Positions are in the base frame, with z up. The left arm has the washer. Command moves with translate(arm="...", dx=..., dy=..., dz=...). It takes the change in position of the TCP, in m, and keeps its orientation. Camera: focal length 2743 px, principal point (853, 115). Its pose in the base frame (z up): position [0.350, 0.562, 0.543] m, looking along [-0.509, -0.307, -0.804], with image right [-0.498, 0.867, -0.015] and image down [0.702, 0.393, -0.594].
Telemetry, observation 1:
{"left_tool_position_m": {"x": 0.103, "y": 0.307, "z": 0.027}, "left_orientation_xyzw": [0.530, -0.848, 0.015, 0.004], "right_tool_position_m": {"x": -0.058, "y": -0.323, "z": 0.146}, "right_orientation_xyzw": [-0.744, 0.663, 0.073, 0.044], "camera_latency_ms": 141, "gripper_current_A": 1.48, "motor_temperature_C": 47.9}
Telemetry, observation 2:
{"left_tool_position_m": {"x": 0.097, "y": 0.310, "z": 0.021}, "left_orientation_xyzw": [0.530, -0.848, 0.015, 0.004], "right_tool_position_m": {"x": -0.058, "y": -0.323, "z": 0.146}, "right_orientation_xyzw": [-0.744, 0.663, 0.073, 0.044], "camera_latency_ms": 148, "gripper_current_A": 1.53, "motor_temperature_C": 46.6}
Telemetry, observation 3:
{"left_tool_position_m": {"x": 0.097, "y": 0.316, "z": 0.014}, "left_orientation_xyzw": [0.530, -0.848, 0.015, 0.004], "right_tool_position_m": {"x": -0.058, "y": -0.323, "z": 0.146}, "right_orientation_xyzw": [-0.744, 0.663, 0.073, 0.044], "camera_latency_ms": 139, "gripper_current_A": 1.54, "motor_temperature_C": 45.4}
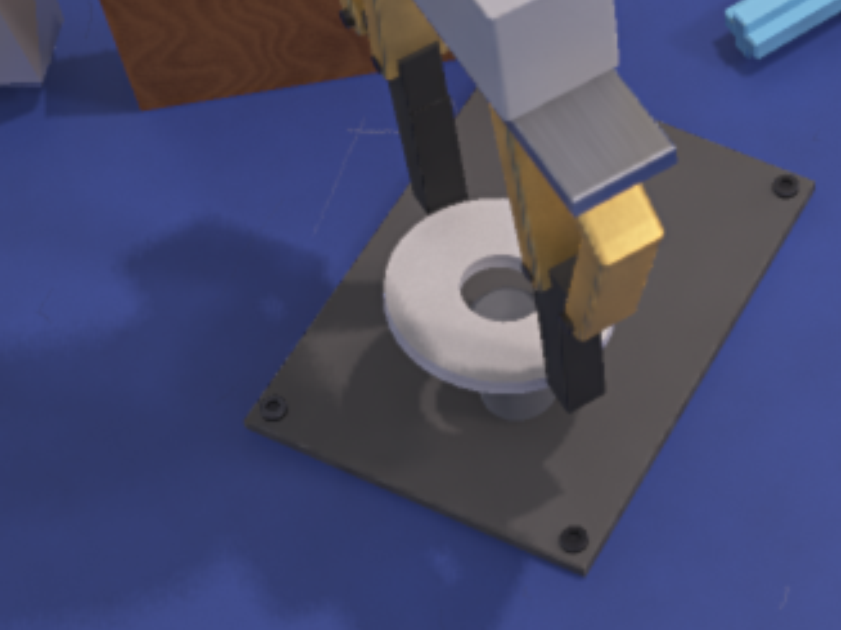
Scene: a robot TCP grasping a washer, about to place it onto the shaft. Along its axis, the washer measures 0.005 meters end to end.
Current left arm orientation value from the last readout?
[0.530, -0.848, 0.015, 0.004]
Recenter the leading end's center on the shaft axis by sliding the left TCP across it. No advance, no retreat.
translate(arm="left", dx=0.001, dy=0.000, dz=0.000)
